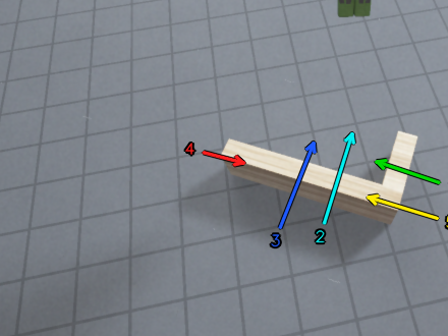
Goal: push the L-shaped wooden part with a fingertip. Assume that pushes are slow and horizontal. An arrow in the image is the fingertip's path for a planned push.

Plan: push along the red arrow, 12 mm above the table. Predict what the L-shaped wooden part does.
It slides along with almost no turn.
